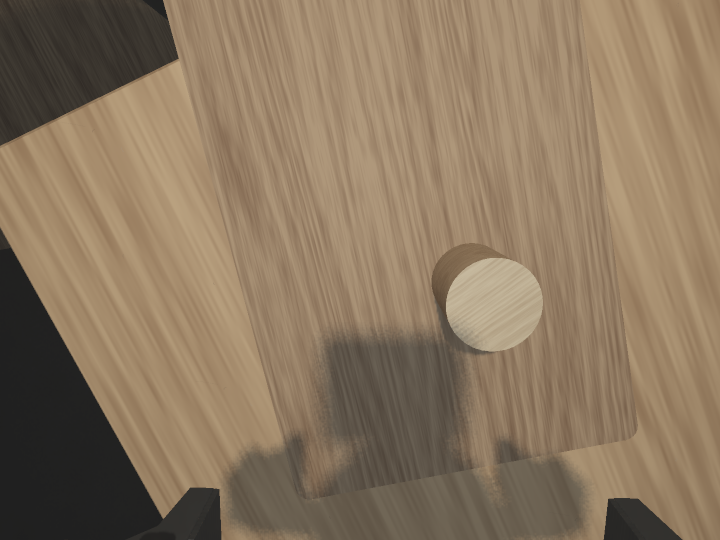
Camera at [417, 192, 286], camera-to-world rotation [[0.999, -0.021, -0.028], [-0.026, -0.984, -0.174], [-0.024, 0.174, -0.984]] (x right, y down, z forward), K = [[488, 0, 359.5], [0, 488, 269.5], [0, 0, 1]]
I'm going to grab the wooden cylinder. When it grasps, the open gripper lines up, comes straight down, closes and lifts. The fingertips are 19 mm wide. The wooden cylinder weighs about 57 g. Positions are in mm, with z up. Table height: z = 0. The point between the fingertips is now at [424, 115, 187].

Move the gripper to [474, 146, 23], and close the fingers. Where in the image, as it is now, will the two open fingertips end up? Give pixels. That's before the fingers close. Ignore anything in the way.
[399, 265] and [558, 267]

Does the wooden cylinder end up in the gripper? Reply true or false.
true

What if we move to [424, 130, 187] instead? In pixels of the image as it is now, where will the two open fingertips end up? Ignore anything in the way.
[216, 464] and [607, 474]

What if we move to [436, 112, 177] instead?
[282, 505] and [633, 514]

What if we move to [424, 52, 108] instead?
[291, 527] and [502, 533]

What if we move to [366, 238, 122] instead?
[74, 40] and [343, 41]
